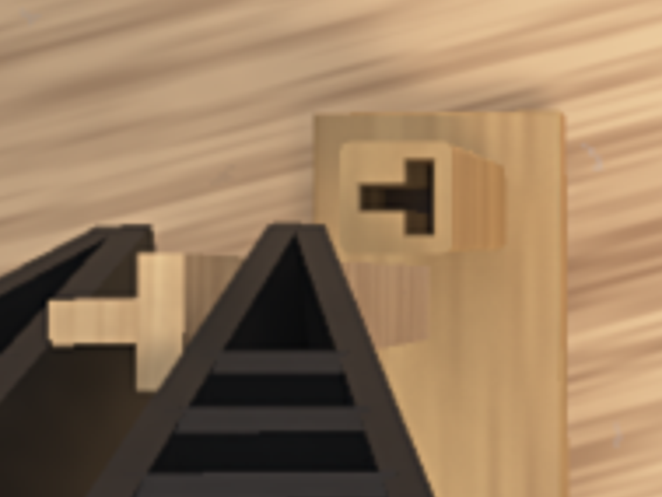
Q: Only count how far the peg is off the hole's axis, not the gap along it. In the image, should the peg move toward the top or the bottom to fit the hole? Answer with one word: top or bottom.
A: top

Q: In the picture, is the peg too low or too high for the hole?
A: It's too low in the picture.

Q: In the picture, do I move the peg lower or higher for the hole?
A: Move it higher in the picture.
